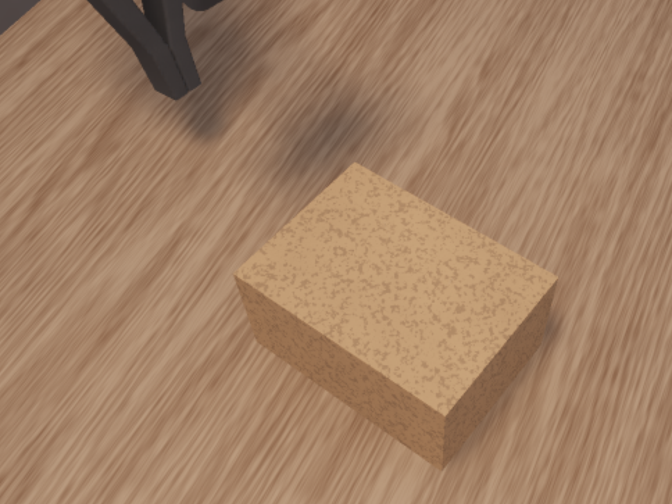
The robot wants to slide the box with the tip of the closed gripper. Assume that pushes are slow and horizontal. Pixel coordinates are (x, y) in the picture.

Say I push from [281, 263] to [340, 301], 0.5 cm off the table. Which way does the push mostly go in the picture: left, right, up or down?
right

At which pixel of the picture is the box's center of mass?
[396, 311]

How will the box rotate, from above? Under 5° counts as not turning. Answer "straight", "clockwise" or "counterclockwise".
straight
